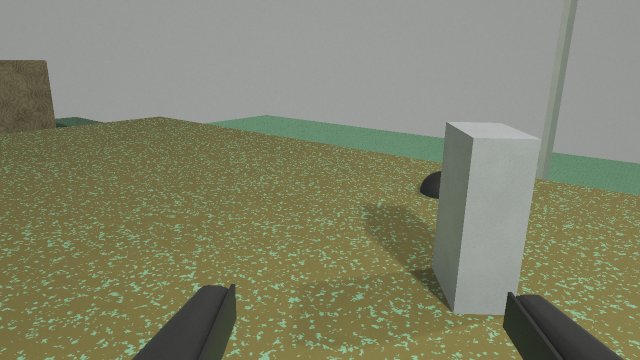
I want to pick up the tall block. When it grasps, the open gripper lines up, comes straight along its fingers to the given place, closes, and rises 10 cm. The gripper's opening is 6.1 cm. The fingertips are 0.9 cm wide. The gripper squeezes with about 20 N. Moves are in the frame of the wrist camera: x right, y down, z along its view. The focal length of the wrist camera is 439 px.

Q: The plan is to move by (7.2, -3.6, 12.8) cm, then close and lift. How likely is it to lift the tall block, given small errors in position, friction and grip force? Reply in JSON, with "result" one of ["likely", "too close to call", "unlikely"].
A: {"result": "likely"}

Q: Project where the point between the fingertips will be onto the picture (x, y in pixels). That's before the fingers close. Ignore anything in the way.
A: (481, 165)

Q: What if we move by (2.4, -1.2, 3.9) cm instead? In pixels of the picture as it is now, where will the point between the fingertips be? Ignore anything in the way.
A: (431, 232)

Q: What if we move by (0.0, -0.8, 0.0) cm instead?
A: (369, 270)

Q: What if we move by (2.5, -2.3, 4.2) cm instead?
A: (433, 198)

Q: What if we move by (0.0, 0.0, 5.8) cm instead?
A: (351, 259)

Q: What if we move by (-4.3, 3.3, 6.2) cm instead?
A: (234, 345)

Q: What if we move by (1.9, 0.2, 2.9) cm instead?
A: (422, 285)
